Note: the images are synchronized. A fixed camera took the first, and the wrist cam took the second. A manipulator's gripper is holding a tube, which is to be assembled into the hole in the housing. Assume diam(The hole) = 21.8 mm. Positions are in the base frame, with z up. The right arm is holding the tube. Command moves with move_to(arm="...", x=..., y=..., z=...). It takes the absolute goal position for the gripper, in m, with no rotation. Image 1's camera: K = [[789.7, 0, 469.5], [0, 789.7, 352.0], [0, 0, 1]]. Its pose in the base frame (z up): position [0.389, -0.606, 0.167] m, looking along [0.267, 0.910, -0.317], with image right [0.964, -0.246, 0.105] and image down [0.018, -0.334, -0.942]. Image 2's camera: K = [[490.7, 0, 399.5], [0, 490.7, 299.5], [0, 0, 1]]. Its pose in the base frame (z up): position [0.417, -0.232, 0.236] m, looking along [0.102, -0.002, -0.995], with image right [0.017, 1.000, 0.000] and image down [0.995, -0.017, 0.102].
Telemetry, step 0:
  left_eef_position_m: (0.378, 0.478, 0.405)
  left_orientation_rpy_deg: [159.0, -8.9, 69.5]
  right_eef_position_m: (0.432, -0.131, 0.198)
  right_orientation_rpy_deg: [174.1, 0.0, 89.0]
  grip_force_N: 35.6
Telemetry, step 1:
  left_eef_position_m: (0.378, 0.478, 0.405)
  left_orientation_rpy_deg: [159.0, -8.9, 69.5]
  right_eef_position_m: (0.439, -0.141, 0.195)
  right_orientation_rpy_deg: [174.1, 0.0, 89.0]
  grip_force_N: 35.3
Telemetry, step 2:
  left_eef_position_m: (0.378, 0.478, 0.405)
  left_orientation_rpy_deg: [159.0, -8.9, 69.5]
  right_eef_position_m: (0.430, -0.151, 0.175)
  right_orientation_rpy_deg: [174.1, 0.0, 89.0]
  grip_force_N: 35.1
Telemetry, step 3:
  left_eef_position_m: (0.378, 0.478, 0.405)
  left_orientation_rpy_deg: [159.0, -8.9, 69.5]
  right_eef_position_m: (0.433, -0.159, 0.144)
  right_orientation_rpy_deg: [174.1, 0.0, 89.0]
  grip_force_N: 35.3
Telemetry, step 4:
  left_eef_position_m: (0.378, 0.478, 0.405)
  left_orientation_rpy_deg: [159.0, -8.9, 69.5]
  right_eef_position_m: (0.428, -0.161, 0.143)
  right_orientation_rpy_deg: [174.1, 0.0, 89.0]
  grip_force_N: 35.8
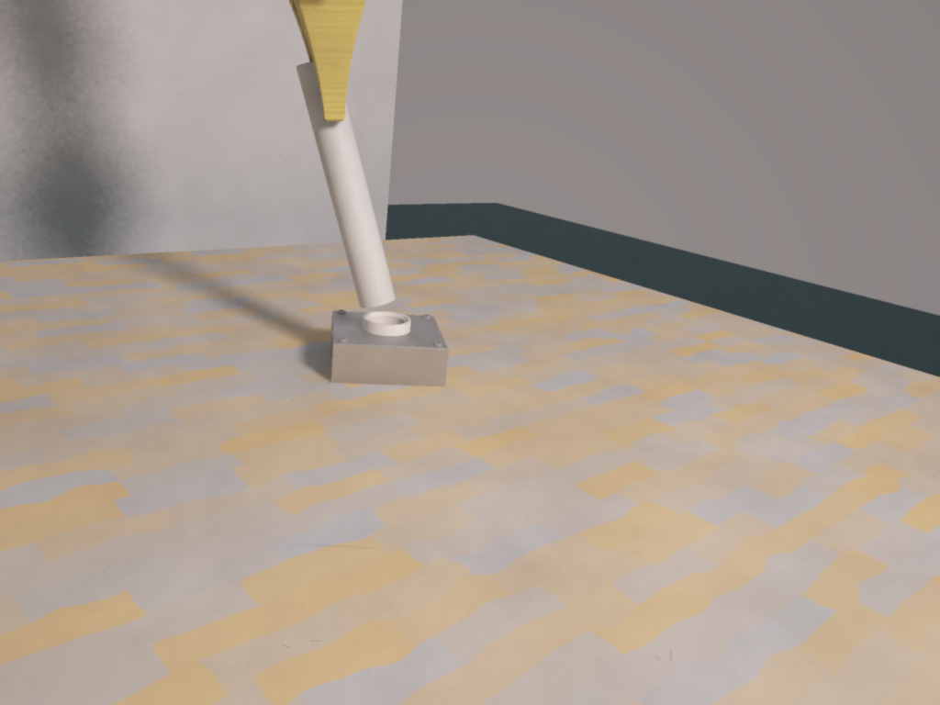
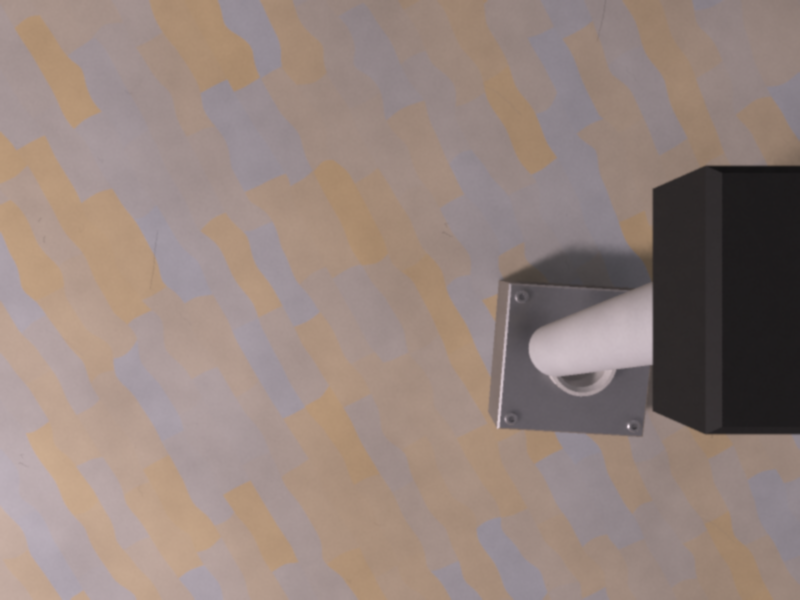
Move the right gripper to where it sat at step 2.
move_to(arm="right", x=0.430, y=-0.151, z=0.175)
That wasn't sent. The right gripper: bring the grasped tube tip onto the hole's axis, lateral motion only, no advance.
move_to(arm="right", x=0.437, y=-0.144, z=0.143)
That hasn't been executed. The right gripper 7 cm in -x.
move_to(arm="right", x=0.358, y=-0.161, z=0.143)
